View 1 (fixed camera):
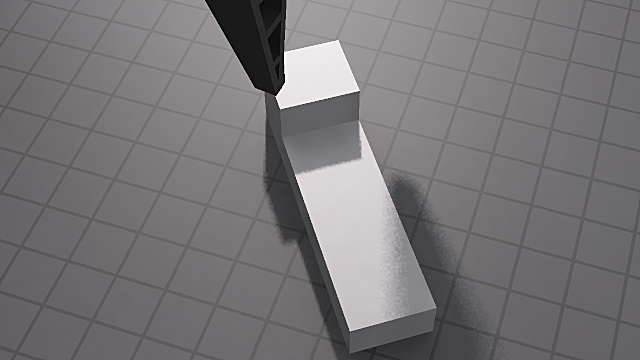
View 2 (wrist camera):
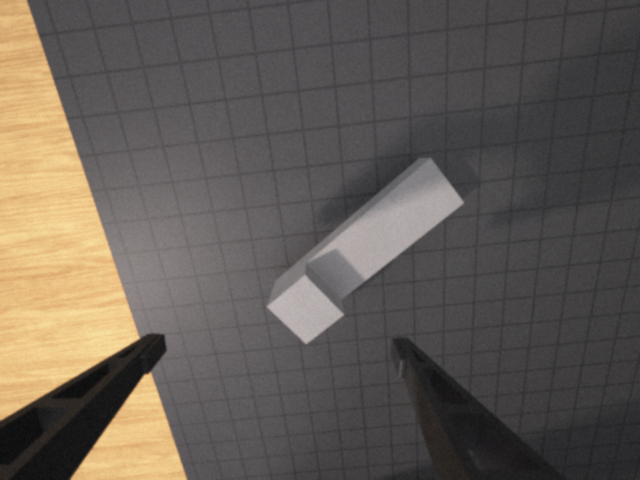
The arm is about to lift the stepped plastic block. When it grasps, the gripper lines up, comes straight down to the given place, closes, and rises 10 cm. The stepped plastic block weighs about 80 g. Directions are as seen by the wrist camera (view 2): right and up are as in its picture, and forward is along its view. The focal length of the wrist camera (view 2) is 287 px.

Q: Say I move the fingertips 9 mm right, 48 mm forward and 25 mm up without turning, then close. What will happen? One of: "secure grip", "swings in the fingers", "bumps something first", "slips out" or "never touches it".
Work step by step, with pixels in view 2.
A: Open fingertips: [224, 271] and [386, 274]
Their height above the table: 22 mm
Way in: clear.
The fingers overlap it by 14 mm from their tips.
They meet a corner or a slope.
That's too steep for friction to hold.
Answer: slips out

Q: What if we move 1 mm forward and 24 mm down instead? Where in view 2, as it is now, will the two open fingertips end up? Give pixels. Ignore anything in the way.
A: [167, 396] and [390, 399]

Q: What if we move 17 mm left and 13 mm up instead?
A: [126, 311] and [351, 316]

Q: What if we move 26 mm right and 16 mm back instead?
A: [214, 356] and [470, 360]

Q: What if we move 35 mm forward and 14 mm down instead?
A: [199, 345] and [375, 347]

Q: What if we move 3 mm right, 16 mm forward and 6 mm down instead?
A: [189, 343] and [389, 346]

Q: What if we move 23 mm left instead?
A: [114, 342] and [338, 345]

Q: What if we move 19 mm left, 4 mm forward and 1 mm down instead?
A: [127, 341] and [345, 345]
